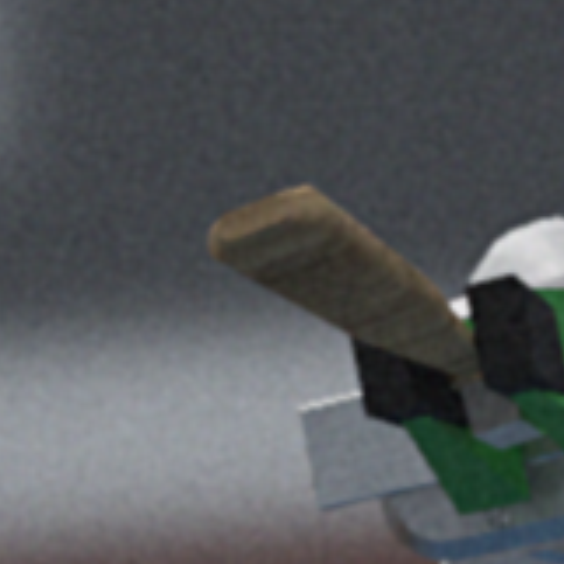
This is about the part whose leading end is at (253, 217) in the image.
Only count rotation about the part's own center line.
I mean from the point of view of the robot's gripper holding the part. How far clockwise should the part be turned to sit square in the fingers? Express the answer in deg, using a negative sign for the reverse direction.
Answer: -6

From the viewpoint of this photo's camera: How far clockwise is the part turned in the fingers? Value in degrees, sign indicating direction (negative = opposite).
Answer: -6
